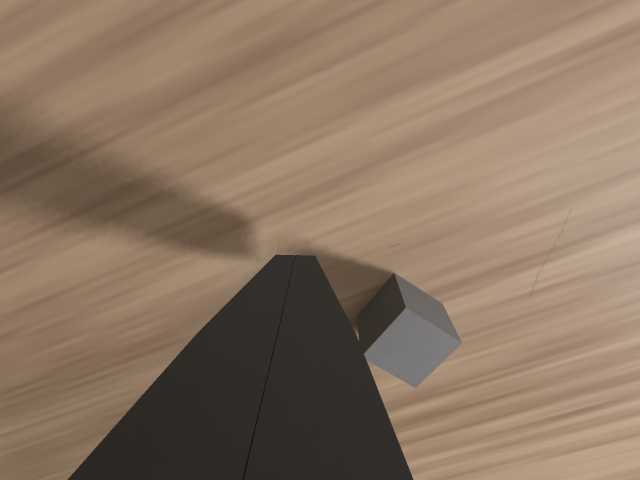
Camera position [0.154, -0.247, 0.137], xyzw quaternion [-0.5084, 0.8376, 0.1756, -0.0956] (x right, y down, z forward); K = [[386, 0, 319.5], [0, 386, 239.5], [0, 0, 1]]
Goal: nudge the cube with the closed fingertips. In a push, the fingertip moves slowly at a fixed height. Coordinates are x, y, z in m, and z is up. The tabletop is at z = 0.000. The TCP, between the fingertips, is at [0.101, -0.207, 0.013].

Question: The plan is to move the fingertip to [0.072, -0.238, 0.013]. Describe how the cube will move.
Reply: It slides, and turns clockwise by about 40° (seen from above).
